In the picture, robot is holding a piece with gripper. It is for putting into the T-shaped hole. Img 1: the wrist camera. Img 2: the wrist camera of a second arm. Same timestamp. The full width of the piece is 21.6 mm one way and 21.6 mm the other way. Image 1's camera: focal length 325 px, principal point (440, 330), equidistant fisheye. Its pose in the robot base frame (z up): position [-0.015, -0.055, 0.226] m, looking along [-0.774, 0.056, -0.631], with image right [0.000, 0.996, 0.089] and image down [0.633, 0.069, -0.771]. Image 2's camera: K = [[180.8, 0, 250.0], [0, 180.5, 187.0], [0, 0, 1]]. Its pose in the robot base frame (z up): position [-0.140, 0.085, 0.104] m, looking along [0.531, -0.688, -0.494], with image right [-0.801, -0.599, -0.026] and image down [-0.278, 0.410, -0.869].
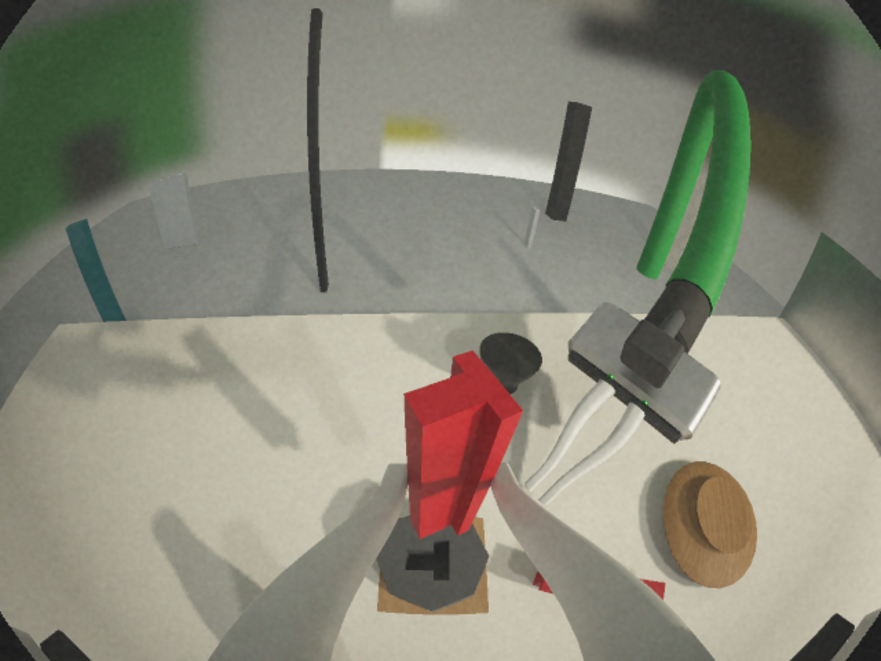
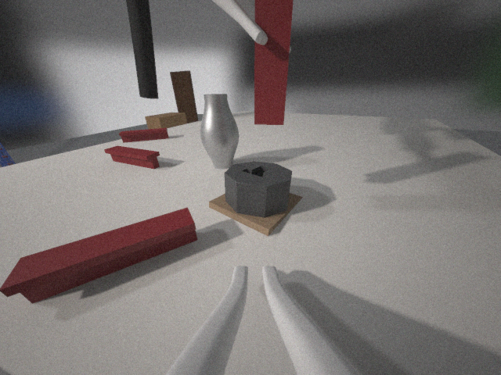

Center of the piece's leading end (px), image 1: (436, 520)
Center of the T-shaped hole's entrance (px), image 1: (427, 560)
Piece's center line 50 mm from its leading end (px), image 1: (444, 476)
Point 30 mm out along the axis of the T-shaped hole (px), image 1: (425, 549)
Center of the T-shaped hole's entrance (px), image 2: (259, 170)
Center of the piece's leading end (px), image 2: (269, 122)
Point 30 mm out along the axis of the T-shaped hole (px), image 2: (260, 138)
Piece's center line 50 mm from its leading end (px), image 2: (273, 43)
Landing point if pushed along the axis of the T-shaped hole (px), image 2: (266, 174)
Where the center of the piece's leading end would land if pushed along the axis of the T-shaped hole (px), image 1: (437, 542)
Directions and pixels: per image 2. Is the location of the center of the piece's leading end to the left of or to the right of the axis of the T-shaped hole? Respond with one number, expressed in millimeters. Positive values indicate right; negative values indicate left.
+6.6
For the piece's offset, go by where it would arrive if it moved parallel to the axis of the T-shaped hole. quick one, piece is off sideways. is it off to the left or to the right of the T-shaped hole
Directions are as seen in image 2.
to the right
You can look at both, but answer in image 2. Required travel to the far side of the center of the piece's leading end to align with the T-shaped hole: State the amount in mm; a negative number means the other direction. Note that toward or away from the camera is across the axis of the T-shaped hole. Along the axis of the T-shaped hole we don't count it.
+10.6
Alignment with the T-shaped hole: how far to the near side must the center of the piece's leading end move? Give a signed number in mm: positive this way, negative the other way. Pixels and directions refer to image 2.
-10.6
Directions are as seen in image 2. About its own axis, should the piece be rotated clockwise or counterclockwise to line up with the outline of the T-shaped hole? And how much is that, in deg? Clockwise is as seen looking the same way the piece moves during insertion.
Clockwise, 27°
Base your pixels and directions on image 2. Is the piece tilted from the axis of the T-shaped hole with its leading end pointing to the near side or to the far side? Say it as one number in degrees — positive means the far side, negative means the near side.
+3
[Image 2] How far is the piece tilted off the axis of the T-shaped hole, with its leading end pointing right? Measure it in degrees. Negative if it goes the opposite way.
+2
